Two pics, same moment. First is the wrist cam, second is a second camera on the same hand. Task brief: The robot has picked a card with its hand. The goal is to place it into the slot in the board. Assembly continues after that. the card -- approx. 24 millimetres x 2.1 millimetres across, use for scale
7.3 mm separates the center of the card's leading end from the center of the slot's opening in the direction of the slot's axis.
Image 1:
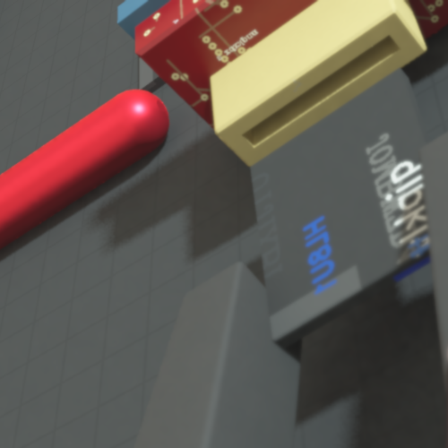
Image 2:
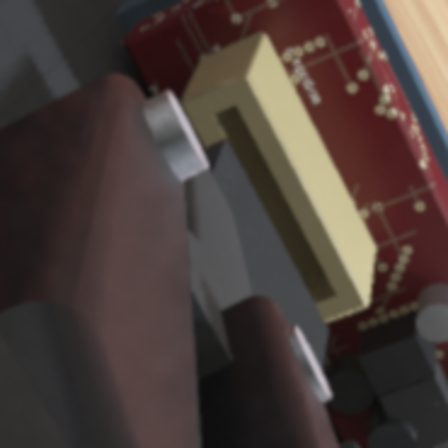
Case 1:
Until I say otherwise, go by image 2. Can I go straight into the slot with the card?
Yes. It's lined up and straight, so push it straight in.
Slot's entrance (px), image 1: (319, 93)
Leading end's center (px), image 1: (327, 122)
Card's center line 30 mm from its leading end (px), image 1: (363, 280)
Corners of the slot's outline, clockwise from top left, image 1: (241, 135), (389, 34), (400, 49), (254, 147)
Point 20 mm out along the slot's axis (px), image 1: (340, 184)
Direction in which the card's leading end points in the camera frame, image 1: [-0.14, -0.67, 0.73]
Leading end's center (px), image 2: (270, 239)
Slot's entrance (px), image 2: (276, 207)
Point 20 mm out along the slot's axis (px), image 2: (251, 297)
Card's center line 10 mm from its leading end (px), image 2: (257, 285)
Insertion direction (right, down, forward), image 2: [0.22, -0.34, 0.91]
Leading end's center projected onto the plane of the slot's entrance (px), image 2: (278, 208)
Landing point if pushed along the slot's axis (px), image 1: (320, 91)
